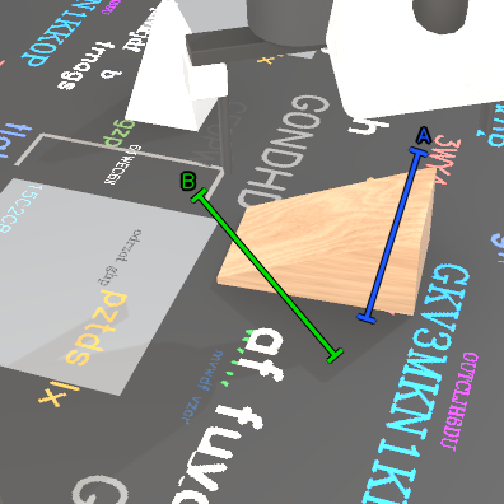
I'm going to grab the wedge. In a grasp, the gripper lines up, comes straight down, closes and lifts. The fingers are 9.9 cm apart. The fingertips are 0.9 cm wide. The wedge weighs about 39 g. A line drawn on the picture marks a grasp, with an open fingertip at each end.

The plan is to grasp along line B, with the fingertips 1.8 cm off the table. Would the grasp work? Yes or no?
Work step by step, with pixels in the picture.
Open fingertips: (198, 195) and (335, 355)
Way in: clear.
Between the pads: nothing. They close 0.7 cm short of it.
Answer: No
